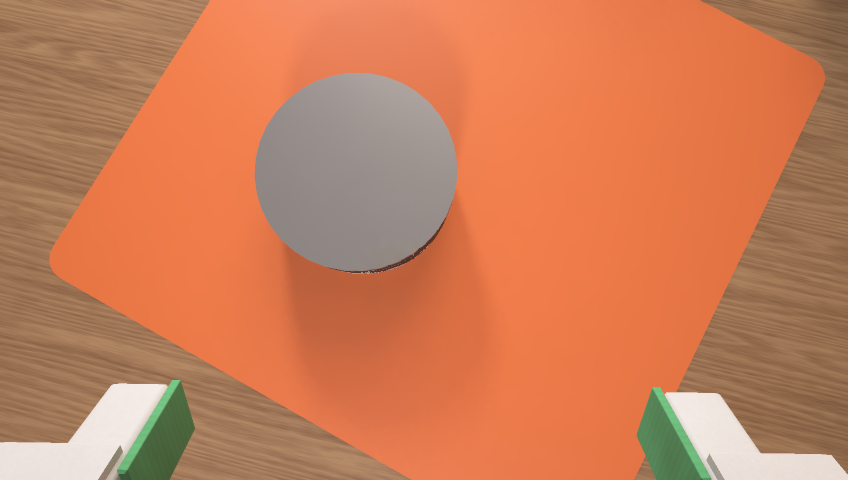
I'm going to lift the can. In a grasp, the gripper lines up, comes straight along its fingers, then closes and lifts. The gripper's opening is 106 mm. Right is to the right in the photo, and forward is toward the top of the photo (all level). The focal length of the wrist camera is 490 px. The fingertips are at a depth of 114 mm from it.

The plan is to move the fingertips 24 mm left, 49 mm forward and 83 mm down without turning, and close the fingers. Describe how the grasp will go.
It slips out as the fingers close.

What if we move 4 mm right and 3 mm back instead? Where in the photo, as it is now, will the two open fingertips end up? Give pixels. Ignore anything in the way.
[203, 417] and [658, 424]

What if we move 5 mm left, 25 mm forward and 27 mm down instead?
[217, 293] and [579, 300]

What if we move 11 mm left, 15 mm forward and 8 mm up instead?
[123, 341] and [606, 349]

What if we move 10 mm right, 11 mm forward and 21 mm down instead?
[262, 345] and [640, 351]
